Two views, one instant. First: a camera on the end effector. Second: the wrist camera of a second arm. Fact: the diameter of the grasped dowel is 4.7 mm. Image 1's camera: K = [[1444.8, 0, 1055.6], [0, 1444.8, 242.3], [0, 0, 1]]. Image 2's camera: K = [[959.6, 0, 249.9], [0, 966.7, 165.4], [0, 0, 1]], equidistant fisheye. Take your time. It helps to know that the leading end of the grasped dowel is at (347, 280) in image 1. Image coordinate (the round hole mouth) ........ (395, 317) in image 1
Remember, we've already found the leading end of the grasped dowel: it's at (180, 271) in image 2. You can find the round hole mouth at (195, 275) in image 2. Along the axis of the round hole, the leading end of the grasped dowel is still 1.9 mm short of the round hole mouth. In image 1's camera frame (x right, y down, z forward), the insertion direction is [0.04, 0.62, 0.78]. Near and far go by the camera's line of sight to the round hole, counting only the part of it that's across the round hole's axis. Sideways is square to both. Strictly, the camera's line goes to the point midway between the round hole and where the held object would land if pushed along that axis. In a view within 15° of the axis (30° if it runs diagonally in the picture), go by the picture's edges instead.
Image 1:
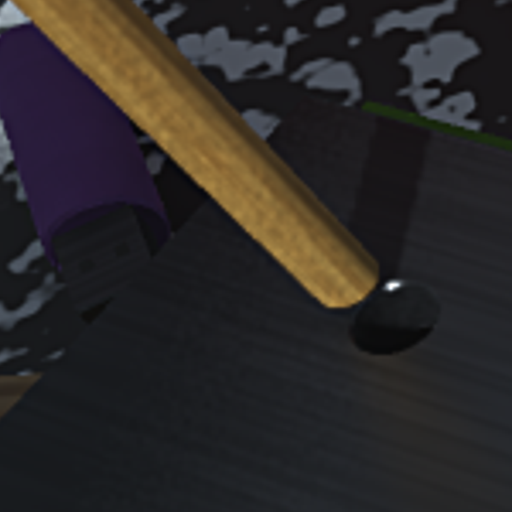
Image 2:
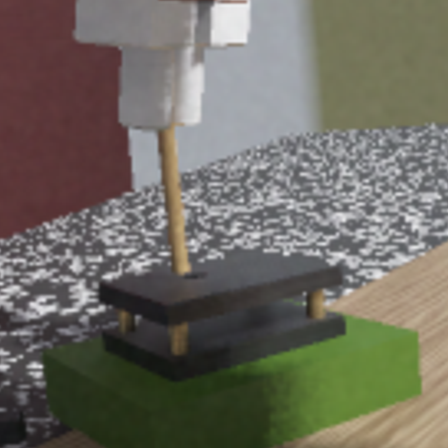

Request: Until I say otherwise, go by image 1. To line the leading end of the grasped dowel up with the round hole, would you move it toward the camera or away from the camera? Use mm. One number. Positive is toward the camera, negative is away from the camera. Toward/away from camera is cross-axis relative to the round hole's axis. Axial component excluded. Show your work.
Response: Image 1: tip at (347, 280), round hole at (395, 317)
Image 2: tip at (180, 271), round hole at (195, 275)
Let g be the gap along the axis, d the offset away from image 1's camera, and s the offset to the right in image 1
s ≈ -1.2 mm
In image 1 it looks 4.0 mm out along the axis: 0.69 g + 0.72 d + 0.01 s = 4.0
In image 2 it looks 1.6 mm out along the axis: 0.98 g + 0.2 s = 1.6
Solving: g = 1.9 mm, d = 3.8 mm
So: 3.8
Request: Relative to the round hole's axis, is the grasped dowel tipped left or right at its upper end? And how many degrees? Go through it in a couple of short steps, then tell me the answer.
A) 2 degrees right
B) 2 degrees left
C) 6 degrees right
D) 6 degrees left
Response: Tip at (347, 280)
20 mm back along its center line: (177, 105)
If it were straight, that would be at (212, 88)
The difference has a component of 39.2 px left
At about 17.69 px/mm, that's 39.2 / 17.69 = 2.2 mm
Its upper end leans asin(2.2 / 20) = 6° that way, so its tip points right
So: D
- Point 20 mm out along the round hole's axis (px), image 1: (267, 132)
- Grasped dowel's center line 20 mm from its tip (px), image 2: (172, 198)
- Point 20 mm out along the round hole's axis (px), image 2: (187, 202)
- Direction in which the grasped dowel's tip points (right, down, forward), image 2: [0.09, 0.98, 0.20]
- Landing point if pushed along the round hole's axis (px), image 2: (181, 278)
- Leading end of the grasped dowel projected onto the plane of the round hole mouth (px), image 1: (358, 295)
